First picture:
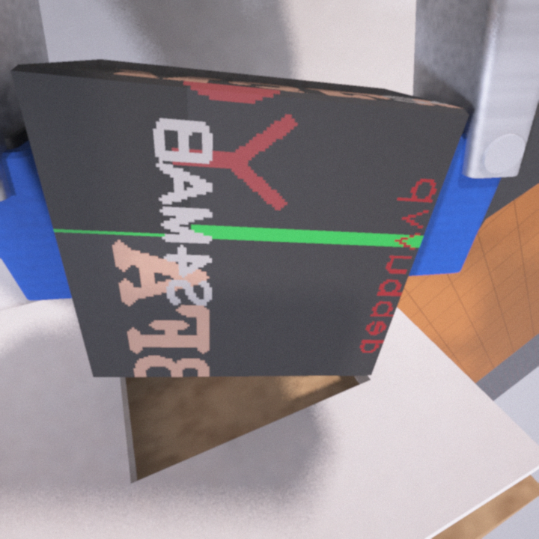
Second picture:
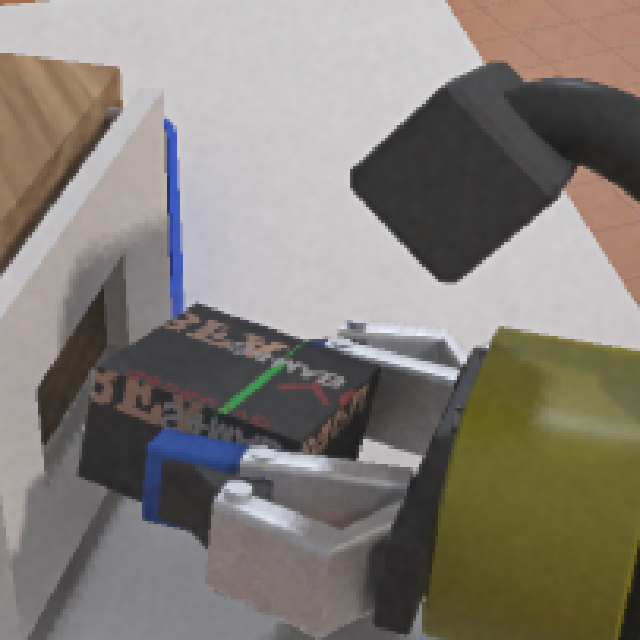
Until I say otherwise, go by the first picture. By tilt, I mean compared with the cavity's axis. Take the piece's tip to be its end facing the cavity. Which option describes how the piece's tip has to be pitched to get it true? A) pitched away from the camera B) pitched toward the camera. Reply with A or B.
A
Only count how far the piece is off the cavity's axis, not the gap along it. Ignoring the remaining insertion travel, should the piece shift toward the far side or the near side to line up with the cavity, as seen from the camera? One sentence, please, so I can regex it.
It should shift toward the near side.
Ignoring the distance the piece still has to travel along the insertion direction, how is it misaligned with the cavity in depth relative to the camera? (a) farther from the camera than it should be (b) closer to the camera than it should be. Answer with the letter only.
a
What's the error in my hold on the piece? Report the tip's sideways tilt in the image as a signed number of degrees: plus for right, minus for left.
-7°
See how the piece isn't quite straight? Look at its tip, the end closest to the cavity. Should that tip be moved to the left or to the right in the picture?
Right
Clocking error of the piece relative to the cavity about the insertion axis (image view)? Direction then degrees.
CW 19 deg
